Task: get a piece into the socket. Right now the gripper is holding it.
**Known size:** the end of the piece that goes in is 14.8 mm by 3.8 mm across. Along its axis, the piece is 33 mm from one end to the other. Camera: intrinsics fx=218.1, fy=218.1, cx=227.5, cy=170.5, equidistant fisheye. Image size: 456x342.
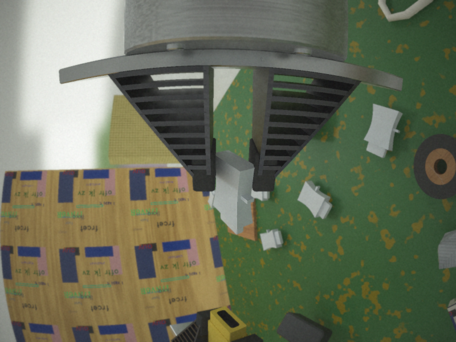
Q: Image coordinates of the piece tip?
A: (231, 224)
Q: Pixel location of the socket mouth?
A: (227, 318)
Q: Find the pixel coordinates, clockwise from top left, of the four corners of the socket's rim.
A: (215, 312), (224, 309), (240, 325), (231, 328)
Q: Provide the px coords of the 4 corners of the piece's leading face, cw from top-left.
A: (220, 218), (226, 216), (243, 231), (236, 234)
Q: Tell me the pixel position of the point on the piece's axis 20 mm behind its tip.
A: (232, 187)
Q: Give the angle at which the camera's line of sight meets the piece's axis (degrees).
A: 51
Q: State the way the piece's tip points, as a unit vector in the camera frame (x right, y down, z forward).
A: [-0.02, 0.91, 0.42]
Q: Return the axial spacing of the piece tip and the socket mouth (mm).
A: 57.5
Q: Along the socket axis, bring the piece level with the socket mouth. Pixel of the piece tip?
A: (227, 318)
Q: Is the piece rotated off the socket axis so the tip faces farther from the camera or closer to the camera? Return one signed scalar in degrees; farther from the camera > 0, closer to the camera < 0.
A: +22
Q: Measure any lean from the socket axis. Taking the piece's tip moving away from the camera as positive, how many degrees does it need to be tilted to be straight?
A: -22°
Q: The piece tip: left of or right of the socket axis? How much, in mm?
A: 0.1 mm right
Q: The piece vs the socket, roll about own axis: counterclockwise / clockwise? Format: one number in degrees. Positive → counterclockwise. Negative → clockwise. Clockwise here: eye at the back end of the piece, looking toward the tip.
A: 0
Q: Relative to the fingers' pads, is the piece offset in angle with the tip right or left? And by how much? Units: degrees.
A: 0 degrees
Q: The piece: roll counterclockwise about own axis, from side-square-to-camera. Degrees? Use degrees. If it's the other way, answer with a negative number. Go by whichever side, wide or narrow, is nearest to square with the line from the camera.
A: +34
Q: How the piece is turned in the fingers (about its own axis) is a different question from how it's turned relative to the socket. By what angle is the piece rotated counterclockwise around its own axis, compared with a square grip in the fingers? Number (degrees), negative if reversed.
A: +31
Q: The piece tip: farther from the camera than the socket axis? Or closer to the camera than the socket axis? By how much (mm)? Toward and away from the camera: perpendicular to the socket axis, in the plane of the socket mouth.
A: 0.2 mm farther
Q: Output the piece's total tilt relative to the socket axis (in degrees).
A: 22
